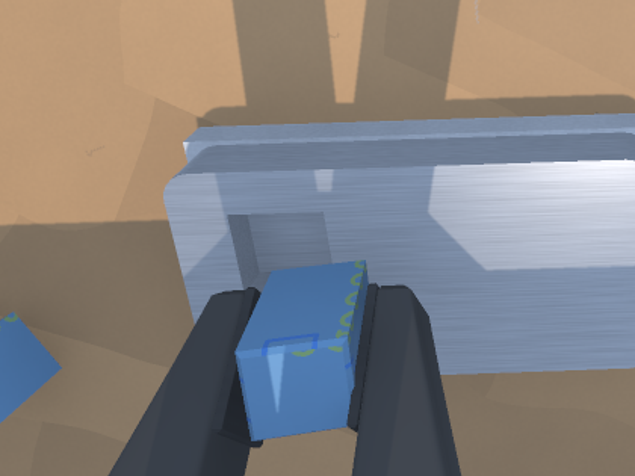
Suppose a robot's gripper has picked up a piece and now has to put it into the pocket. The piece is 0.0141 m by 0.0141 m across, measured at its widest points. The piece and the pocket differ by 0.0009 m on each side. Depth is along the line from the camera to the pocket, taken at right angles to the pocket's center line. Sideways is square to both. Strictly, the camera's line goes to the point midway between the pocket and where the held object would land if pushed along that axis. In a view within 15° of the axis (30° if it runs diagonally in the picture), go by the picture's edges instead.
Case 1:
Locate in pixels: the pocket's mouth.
(283, 254)

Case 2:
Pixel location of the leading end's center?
(325, 302)

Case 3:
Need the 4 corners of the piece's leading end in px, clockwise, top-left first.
(277, 271), (362, 261), (371, 331), (289, 341)

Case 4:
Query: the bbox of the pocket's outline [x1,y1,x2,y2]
[226, 211, 337, 295]

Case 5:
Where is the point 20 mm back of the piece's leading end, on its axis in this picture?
(299, 387)

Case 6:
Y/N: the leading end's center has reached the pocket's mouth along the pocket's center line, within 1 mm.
No

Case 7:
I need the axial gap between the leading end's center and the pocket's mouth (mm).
8 mm

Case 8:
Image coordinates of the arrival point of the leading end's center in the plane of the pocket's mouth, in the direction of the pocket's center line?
(340, 271)

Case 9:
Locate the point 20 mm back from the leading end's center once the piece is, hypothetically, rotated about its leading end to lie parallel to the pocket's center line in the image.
(277, 399)

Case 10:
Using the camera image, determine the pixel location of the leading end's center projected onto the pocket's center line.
(264, 283)

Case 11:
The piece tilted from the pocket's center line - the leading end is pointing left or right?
Left

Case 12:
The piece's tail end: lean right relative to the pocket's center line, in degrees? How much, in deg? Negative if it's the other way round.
+5

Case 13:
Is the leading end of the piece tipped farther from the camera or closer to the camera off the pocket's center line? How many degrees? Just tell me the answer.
Farther, 9°

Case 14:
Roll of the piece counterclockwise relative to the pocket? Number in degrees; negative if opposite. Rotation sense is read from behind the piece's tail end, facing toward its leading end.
0
